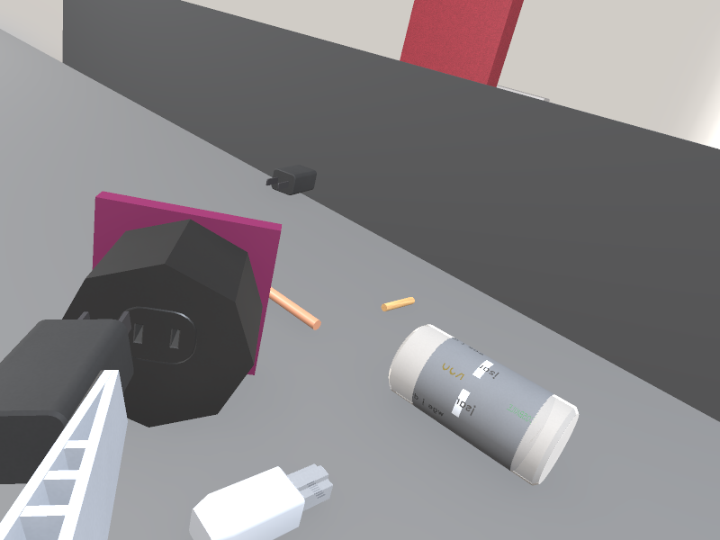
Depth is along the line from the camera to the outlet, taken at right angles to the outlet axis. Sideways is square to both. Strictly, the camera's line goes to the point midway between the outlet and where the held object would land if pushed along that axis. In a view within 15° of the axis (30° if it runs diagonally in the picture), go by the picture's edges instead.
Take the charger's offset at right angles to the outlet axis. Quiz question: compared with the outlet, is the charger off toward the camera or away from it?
Toward it

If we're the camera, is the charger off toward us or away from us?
toward us

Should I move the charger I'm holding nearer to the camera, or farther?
I should move it farther.

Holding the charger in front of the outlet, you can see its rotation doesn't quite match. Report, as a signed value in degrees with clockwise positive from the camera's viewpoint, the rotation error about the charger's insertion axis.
-11 degrees

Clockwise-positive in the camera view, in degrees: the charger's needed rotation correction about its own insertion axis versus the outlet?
11°

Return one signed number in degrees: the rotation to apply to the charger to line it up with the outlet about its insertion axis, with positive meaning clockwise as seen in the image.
11

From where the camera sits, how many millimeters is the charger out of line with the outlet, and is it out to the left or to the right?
16.5 mm, to the left
